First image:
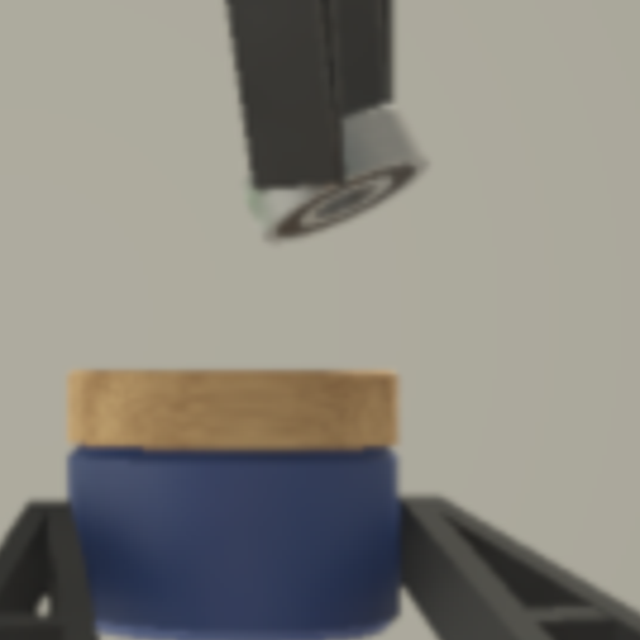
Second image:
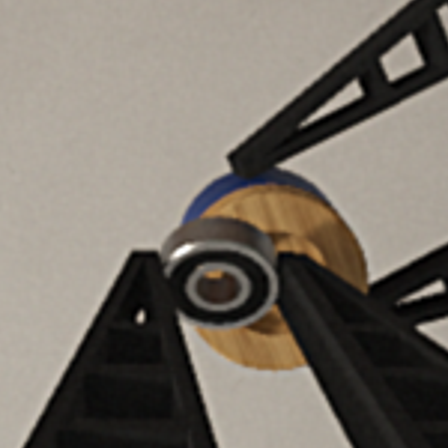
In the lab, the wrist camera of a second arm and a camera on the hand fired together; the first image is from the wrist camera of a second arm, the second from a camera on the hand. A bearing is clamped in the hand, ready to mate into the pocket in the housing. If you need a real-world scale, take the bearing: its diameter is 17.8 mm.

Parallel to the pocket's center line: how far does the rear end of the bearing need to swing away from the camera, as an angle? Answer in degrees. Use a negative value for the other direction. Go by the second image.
-23.4
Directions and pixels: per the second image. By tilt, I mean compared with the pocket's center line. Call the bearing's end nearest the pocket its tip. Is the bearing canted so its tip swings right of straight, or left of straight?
Right
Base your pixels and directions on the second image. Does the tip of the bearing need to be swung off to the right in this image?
No.
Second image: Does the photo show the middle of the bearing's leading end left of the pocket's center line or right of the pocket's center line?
left
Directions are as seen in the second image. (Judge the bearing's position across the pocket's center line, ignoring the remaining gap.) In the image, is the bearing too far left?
Yes
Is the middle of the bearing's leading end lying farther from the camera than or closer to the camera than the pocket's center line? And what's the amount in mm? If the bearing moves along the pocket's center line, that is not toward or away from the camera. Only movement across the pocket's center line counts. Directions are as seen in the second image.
11.9 mm closer
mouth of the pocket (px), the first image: (230, 371)
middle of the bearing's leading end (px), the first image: (345, 201)
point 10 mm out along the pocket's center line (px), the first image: (230, 267)
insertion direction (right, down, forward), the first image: [0.00, 1.00, -0.04]
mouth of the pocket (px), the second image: (274, 283)
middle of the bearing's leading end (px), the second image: (217, 261)
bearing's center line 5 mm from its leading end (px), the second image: (218, 284)
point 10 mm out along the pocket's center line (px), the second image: (282, 303)
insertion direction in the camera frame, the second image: [0.04, -0.18, 0.98]
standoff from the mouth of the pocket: 17.0 mm
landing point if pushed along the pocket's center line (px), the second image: (210, 232)
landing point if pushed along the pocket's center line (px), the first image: (347, 372)
